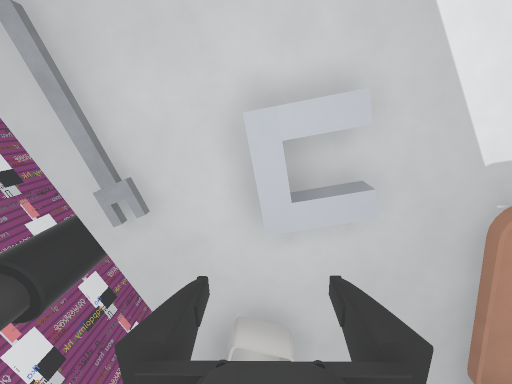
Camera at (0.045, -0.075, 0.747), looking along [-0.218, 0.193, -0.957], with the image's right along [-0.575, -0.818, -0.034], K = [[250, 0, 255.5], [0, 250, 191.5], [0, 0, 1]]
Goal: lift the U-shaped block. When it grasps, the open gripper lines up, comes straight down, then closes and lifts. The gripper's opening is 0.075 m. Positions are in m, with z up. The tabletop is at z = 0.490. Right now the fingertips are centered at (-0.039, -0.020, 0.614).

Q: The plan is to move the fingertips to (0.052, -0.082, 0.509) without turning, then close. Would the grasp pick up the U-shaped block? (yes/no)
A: no

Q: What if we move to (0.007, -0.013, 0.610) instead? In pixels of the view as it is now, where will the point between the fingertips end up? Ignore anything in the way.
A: (216, 232)

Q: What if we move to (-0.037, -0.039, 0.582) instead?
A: (287, 242)

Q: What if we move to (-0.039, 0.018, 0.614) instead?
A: (220, 312)

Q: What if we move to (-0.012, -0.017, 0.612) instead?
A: (240, 252)
